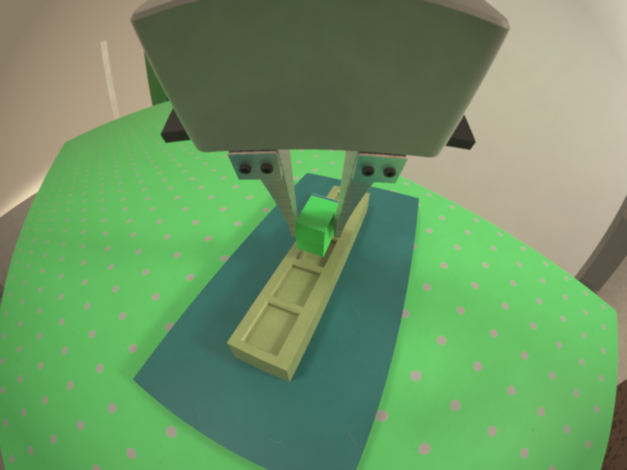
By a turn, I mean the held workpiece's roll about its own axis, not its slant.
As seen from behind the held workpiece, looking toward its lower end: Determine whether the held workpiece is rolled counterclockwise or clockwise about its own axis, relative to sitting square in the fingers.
clockwise
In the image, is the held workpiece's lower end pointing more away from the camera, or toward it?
away
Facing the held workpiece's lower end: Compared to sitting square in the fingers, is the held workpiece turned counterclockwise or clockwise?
counterclockwise
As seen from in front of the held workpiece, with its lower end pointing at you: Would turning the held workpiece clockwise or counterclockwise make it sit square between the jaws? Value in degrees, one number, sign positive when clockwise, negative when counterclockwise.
+21
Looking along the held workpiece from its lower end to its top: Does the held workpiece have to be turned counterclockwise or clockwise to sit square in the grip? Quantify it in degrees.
21° clockwise
